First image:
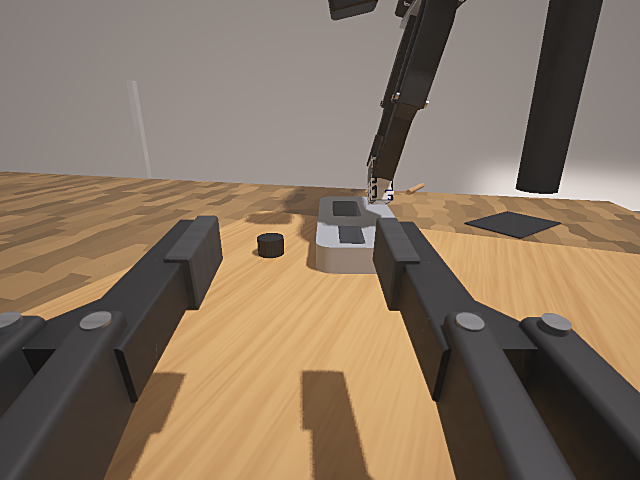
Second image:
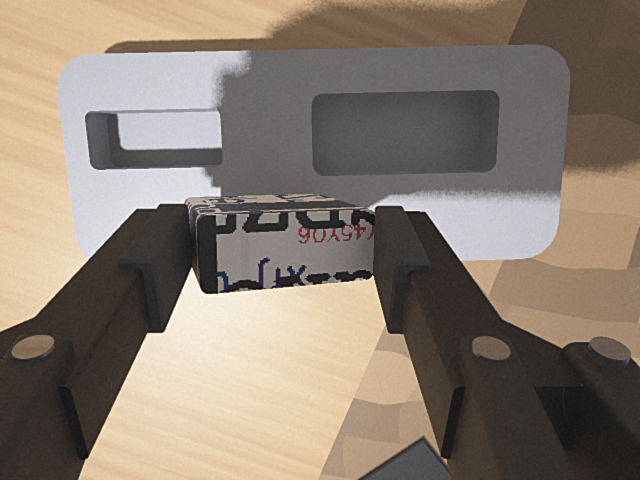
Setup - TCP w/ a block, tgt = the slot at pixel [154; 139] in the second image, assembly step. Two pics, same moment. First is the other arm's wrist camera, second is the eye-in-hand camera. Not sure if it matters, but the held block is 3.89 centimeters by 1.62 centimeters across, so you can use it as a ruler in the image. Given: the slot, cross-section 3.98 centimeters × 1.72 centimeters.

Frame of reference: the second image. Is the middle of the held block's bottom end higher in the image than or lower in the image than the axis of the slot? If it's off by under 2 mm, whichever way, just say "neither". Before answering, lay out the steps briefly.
Leading end at (257, 224), slot at (154, 139)
Gap along the axis ≈ 15.7 mm
Pushed straight in, it lands at (262, 215)
Its miss has a component of 76.5 px toward the bottom of the picture
Scale that way ≈ 3.31 px/mm
Offset = 76.5 / 3.31 = 23.1 mm
Answer: Lower
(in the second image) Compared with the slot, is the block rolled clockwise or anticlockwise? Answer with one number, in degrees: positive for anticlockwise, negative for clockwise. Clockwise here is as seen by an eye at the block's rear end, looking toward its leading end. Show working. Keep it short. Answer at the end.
Across its leading end, its midline runs from (257, 195) to (257, 253)
Matched to the slot, that would run from (256, 195) to (258, 253)
So it's rolled about 2° clockwise
Answer: -2
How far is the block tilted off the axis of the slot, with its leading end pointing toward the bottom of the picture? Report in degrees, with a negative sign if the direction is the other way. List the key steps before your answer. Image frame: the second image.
Leading end at (257, 224)
30 mm back along its center line: (288, 247)
If it were straight, that would be at (243, 249)
The difference has a component of 0.3 px toward the top of the picture
At about 4.52 px/mm, that's 0.3 / 4.52 = 0.1 mm
Its rear end leans asin(0.1 / 30) = 0° that way
Answer: 0
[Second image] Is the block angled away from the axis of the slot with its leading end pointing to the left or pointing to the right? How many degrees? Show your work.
Leading end at (257, 224)
30 mm back along its center line: (288, 247)
If it were straight, that would be at (243, 249)
The difference has a component of 44.9 px to the right
At about 4.65 px/mm, that's 44.9 / 4.65 = 9.7 mm
Its rear end leans asin(9.7 / 30) = 19° that way, so its leading end points to the left
Answer: 19° left
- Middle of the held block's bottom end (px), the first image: (379, 202)
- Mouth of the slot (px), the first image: (350, 234)
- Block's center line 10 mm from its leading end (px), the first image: (379, 189)
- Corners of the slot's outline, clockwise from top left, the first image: (337, 225), (360, 225), (365, 243), (339, 243)
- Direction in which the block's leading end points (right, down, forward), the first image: [-0.01, 1.00, 0.01]
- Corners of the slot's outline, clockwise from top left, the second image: (83, 111), (219, 108), (223, 167), (90, 170)
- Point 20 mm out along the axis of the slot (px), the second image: (129, 139)
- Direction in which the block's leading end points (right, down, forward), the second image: [-0.33, -0.19, 0.92]
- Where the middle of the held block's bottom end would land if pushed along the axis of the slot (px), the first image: (378, 221)
